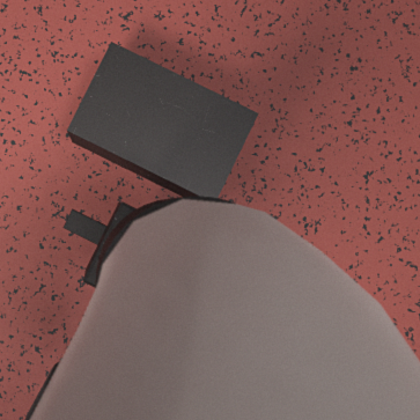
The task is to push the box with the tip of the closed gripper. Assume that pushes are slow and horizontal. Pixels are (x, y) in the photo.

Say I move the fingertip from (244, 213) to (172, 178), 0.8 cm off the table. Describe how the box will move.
It slides, and turns clockwise by about 15° (seen from above).
